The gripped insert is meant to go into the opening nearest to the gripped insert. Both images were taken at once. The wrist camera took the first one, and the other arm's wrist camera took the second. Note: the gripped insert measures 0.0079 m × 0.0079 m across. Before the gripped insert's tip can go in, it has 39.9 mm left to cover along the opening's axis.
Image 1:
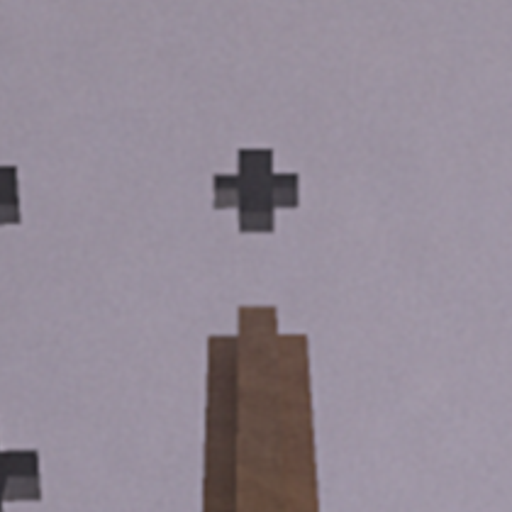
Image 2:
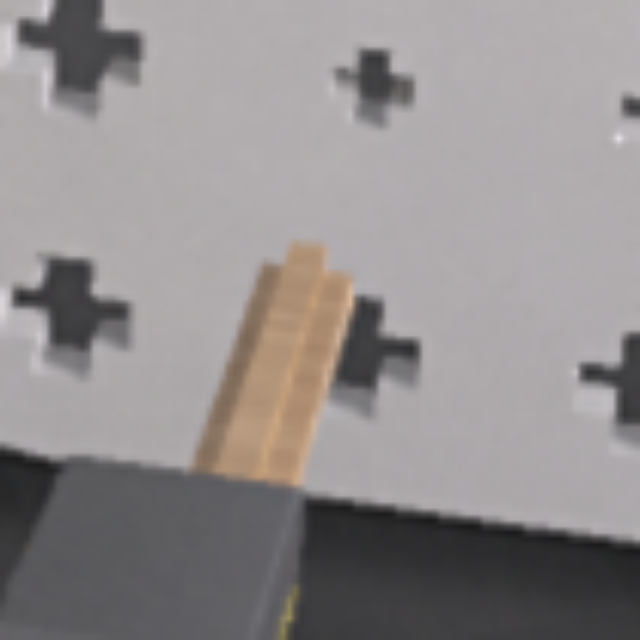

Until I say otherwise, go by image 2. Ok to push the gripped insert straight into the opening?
Yes. It's lined up and straight, so slide it straight in.
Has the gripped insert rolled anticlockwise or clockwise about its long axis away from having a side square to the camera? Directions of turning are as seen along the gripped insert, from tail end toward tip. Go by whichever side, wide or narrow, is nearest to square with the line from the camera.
anticlockwise
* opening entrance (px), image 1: (255, 191)
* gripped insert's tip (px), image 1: (257, 350)
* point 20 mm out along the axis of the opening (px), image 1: (256, 264)
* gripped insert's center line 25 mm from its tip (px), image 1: (260, 488)
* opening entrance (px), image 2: (371, 88)
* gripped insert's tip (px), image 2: (308, 281)
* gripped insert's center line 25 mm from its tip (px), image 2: (260, 432)
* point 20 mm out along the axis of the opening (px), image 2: (342, 179)
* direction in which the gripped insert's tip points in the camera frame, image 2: [0.19, -0.42, 0.89]
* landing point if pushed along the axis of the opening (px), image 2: (370, 88)
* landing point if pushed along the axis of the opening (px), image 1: (255, 190)
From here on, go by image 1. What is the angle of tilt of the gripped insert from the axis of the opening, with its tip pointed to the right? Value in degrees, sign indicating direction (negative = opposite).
0
